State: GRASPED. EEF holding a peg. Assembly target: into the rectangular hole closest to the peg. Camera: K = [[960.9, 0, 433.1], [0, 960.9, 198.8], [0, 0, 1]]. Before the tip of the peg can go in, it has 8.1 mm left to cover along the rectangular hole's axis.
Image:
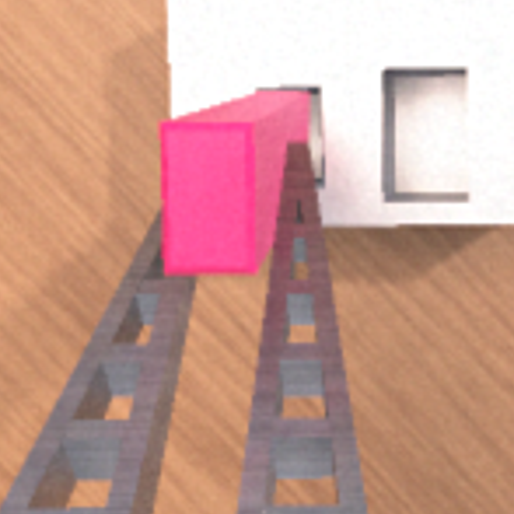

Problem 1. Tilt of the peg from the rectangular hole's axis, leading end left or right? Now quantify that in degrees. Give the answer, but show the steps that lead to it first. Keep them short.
Leading end at (282, 135)
50 mm back along its center line: (258, 156)
If it were straight, that would be at (233, 135)
The difference has a component of 24.0 px right
At about 4.8 px/mm, that's 24.0 / 4.8 = 5.0 mm
Its tail end leans asin(5.0 / 50) = 6° that way, so its leading end points left
=> left, 6°

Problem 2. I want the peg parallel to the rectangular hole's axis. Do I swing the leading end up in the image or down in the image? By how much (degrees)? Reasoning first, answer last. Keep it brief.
Leading end at (282, 135)
50 mm back along its center line: (258, 156)
If it were straight, that would be at (233, 135)
The difference has a component of 20.5 px down in the image
At about 4.86 px/mm, that's 20.5 / 4.86 = 4.2 mm
Its tail end leans asin(4.2 / 50) = 5° that way, so its leading end points up in the image
=> down, 5°

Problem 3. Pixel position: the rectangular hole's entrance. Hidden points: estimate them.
(289, 136)

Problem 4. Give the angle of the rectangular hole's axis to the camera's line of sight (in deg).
11°

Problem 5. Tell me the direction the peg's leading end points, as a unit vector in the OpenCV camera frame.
[-0.05, -0.15, 0.99]

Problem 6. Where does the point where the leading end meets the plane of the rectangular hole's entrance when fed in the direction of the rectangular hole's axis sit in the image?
(289, 135)

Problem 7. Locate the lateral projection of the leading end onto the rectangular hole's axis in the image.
(282, 136)
